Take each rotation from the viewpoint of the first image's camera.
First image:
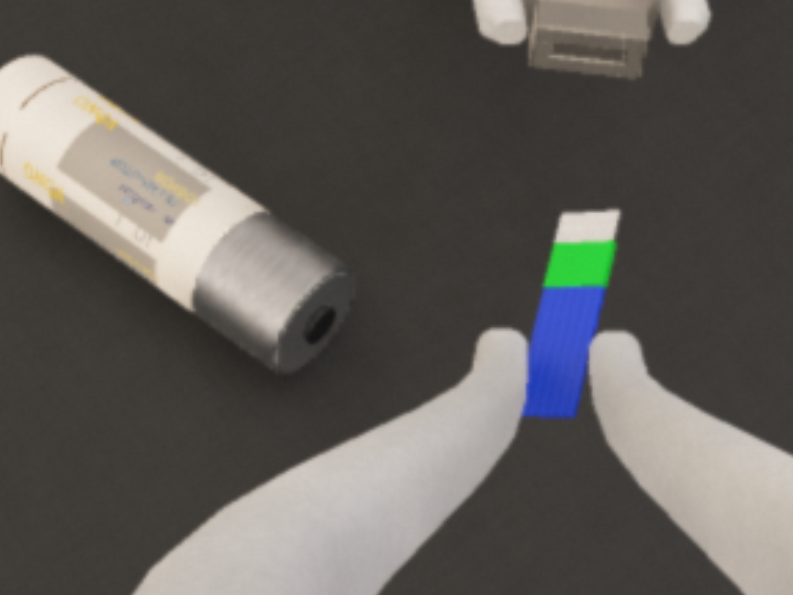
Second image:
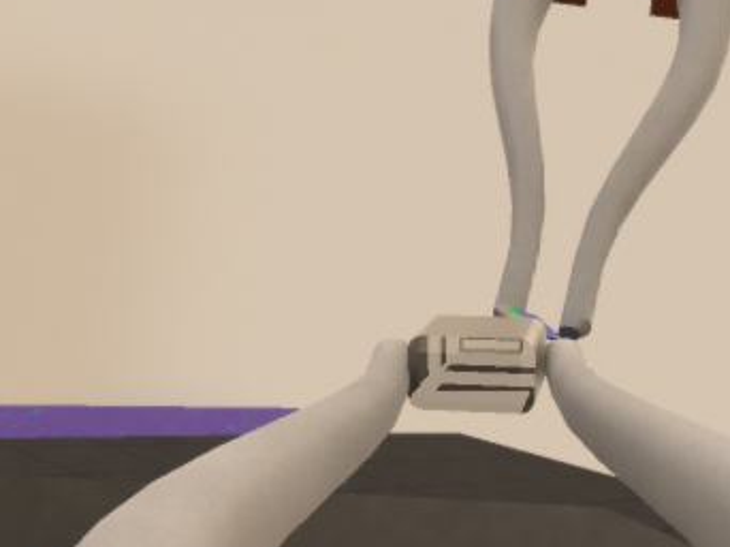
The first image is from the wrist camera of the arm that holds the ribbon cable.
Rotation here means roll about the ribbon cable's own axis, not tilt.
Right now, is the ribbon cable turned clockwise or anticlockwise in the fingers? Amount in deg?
Anticlockwise, 30 deg
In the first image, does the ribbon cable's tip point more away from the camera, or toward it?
Away
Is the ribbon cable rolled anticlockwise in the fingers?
Yes
